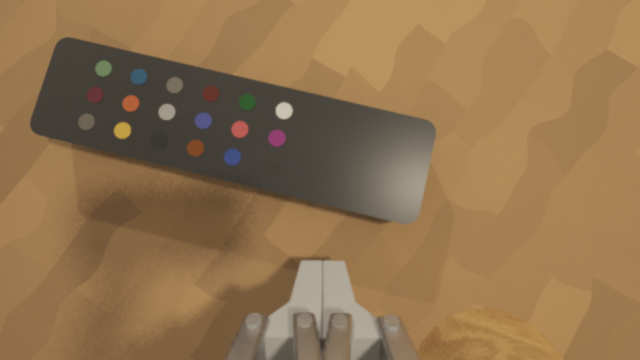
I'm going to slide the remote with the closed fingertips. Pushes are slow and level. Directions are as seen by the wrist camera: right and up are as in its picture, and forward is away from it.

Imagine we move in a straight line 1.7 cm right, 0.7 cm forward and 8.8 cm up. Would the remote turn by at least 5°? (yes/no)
yes

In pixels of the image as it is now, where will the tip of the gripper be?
[360, 71]

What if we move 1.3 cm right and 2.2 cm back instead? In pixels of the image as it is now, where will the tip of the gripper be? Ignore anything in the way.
[362, 294]

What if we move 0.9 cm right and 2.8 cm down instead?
[343, 339]

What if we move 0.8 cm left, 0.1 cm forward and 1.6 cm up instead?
[304, 234]
